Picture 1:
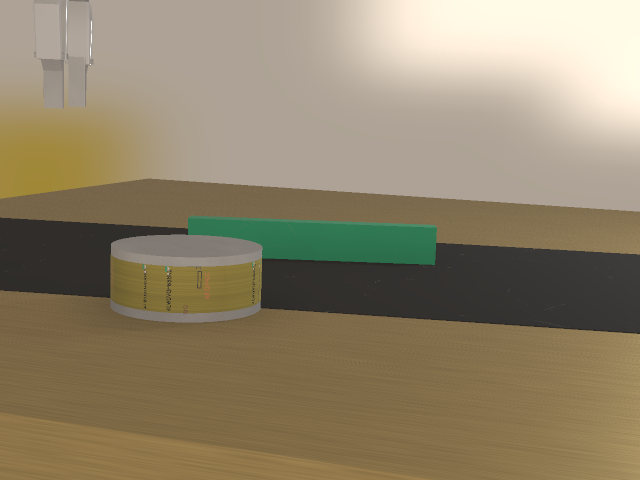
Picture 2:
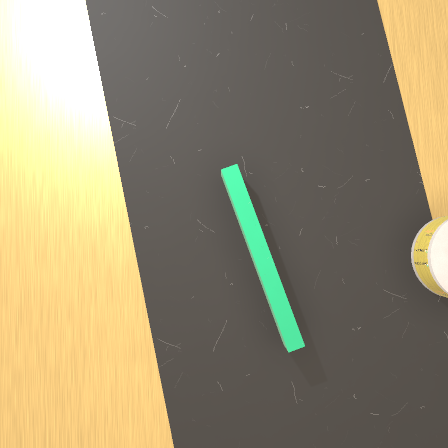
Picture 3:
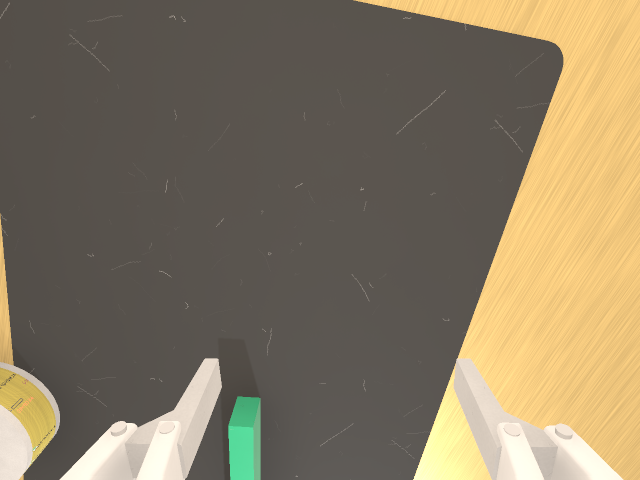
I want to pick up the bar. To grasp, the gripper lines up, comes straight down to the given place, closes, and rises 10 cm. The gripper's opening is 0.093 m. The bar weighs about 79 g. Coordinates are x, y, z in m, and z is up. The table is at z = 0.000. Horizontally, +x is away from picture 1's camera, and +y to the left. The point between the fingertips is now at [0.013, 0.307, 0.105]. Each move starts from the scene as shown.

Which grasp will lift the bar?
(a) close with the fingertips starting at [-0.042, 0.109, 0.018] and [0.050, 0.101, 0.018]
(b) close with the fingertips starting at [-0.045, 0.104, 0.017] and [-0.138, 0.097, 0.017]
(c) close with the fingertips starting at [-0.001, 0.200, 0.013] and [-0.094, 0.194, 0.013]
(c)
